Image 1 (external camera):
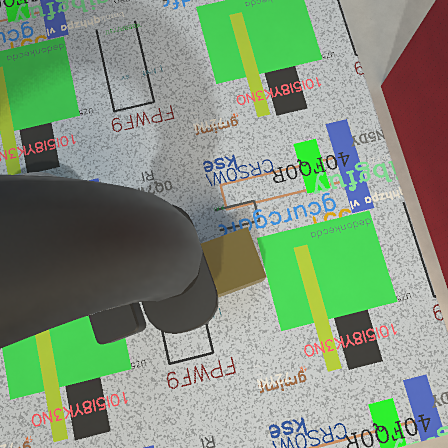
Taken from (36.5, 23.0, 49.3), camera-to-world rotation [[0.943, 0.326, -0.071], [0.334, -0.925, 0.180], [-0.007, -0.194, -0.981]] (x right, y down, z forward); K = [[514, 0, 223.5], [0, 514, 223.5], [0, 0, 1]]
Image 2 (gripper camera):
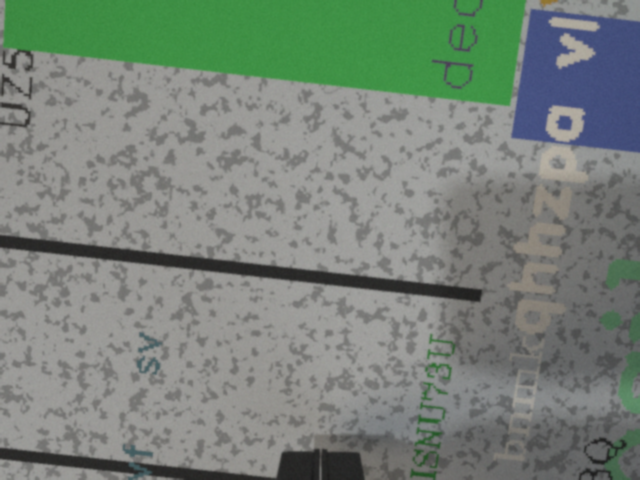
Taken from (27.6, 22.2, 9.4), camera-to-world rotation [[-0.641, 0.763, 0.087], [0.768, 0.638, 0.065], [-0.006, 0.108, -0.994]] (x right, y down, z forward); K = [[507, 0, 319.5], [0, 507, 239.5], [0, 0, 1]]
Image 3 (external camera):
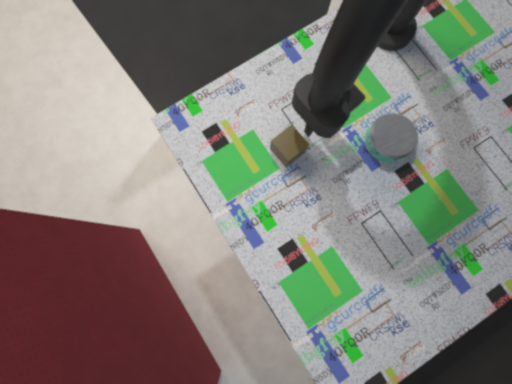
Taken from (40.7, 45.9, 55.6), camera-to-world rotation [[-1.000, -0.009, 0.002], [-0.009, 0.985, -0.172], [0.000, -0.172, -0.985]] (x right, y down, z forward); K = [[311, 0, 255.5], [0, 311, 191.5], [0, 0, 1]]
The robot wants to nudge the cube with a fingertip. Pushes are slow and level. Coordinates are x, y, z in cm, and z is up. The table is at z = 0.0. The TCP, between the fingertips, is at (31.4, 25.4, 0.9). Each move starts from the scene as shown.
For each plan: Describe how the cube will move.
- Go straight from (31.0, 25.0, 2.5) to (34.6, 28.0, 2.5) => It slides along with almost no turn.
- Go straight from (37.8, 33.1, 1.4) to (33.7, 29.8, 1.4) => It slides, and turns counterclockwise by about 30° (seen from above).
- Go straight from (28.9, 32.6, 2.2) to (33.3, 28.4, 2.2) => It slides, and turns counterclockwise by about 15° (seen from above).
